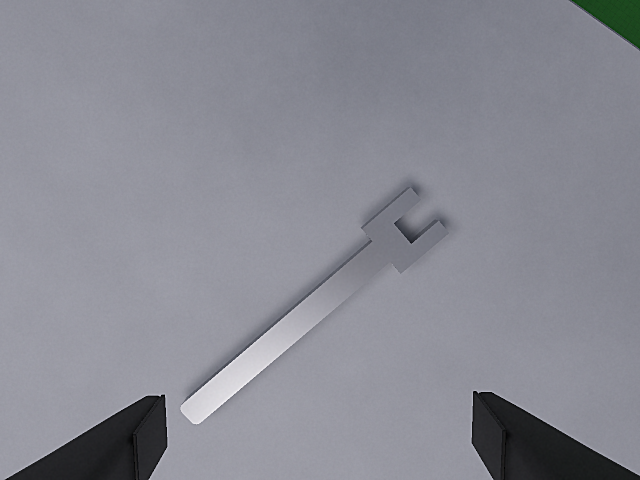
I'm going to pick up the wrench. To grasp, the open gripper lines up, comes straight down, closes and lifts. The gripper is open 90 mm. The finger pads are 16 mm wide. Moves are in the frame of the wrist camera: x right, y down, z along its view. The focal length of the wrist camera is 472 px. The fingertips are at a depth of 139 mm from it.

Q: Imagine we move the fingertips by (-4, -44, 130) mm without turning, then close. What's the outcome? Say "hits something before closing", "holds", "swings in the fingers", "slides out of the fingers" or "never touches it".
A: hits something before closing

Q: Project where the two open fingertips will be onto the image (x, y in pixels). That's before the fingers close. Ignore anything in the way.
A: (234, 256) and (392, 255)

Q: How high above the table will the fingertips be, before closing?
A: 6 mm

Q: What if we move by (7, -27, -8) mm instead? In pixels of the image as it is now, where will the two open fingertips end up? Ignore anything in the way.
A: (182, 334) and (506, 331)

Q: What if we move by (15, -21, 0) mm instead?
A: (218, 347) and (524, 344)

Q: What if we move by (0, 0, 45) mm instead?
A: (203, 375) and (434, 372)
